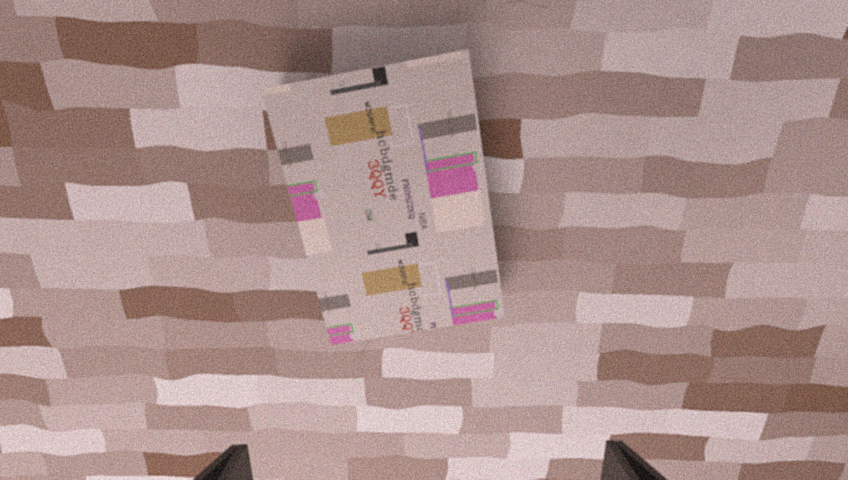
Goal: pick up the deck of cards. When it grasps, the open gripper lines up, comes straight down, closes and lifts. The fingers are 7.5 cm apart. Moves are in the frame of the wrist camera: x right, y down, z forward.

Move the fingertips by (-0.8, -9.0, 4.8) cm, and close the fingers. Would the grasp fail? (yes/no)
yes

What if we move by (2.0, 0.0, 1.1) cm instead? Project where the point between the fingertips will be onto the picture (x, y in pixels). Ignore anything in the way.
(511, 449)

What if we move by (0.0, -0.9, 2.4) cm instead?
(426, 391)
